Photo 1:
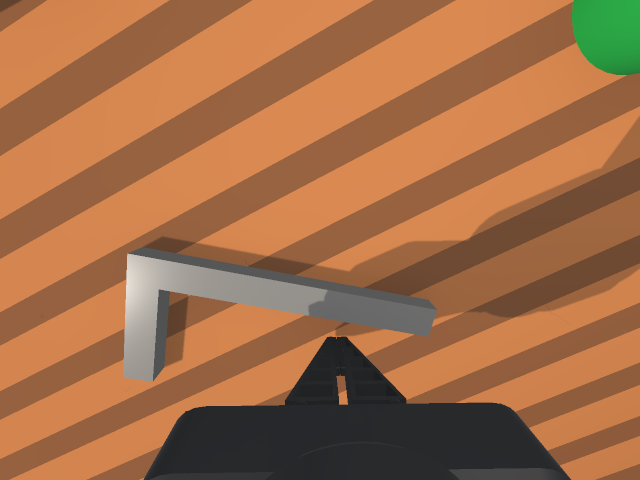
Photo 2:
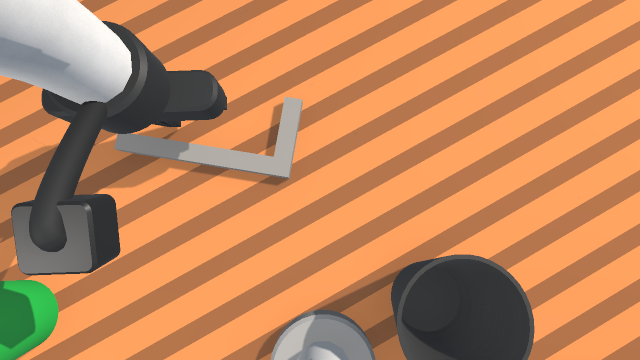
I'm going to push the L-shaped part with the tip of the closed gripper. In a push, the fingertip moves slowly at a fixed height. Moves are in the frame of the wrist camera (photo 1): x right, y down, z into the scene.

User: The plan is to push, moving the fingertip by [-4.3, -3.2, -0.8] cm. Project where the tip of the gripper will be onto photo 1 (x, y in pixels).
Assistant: [259, 286]

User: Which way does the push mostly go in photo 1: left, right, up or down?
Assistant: left

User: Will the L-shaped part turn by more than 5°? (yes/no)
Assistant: yes
